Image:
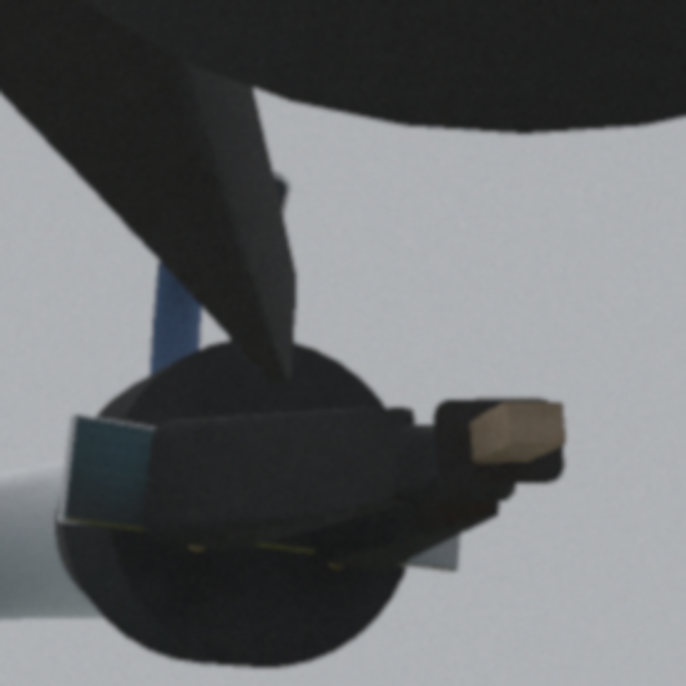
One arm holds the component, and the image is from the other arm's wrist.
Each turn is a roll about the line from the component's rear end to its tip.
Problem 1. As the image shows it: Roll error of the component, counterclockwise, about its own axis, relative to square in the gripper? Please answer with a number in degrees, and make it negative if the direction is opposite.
9
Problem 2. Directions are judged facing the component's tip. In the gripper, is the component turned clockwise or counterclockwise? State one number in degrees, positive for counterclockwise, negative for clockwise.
9
